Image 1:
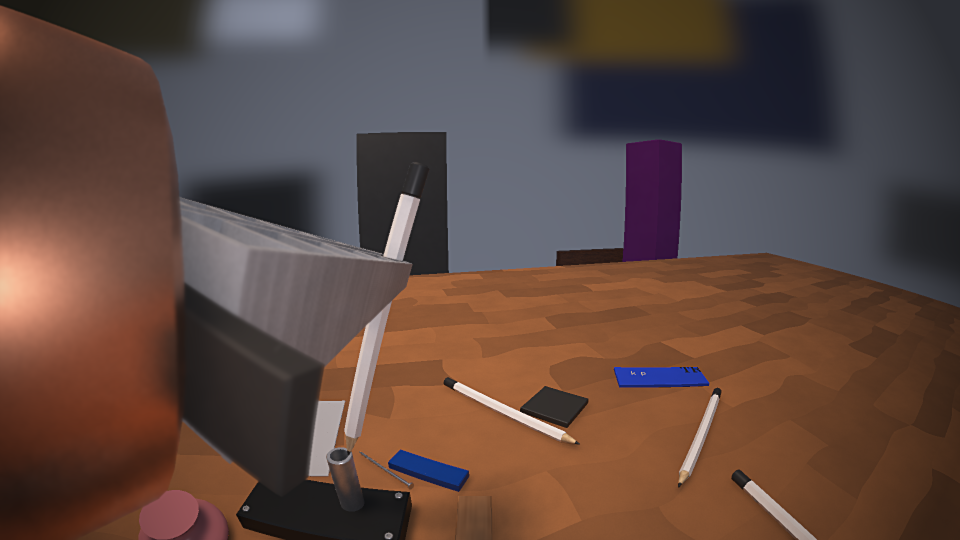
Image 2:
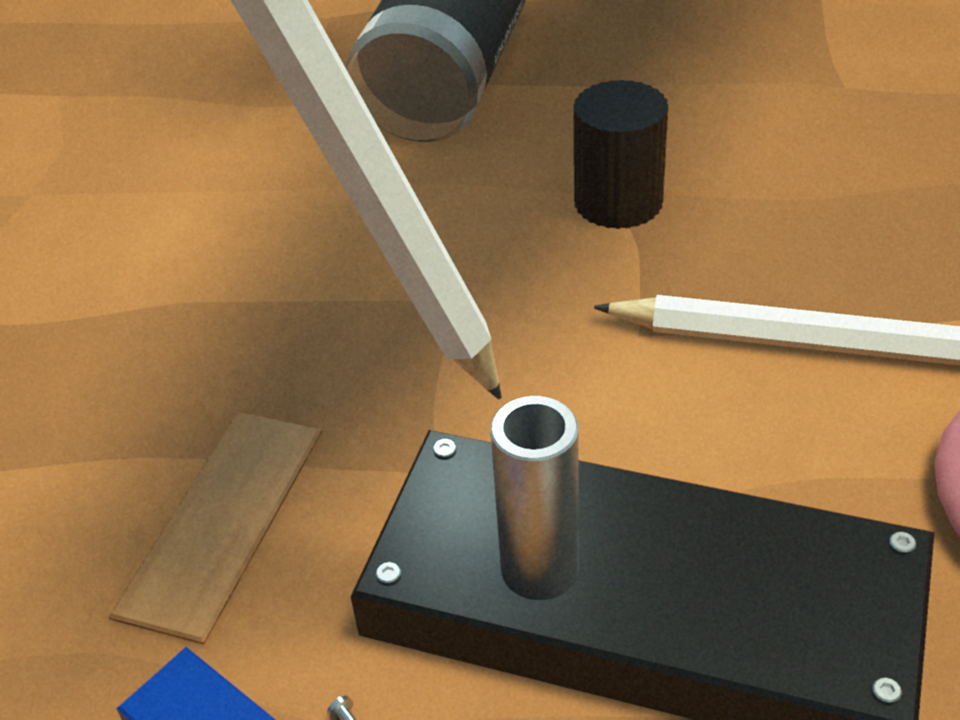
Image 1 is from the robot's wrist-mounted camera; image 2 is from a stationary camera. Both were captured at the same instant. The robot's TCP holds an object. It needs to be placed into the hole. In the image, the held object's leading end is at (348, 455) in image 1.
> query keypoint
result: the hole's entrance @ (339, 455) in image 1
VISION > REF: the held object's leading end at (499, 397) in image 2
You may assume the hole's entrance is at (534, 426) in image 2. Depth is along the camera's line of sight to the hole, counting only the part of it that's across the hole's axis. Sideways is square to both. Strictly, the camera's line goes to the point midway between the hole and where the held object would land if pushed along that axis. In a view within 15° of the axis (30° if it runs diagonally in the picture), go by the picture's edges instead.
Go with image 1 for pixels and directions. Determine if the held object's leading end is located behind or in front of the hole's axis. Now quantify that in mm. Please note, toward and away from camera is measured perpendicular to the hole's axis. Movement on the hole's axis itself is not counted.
in front, 4.8 mm

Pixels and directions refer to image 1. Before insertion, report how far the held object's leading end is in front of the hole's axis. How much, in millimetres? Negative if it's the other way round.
4.8

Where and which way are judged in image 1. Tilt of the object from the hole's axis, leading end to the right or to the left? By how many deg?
left, 19°

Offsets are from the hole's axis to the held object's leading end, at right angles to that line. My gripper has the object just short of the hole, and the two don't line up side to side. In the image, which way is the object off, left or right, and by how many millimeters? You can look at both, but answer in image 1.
Right, 4.8 mm

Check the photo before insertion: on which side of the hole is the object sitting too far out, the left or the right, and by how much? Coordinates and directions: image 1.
The right, 4.8 mm

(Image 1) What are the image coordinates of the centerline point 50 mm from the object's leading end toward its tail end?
(365, 370)

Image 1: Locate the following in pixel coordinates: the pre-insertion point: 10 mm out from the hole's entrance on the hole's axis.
(335, 440)

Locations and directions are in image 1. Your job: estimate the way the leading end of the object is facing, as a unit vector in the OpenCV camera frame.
[-0.28, 0.96, 0.08]

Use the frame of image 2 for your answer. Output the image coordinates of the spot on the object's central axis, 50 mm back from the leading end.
(366, 166)

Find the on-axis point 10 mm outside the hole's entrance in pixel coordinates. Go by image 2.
(532, 382)

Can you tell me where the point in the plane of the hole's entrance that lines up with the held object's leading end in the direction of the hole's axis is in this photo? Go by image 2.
(500, 409)

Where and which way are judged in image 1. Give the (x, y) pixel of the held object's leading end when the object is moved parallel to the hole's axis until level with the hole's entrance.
(349, 459)

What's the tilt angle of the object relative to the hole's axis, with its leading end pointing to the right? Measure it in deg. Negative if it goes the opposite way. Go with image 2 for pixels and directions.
19
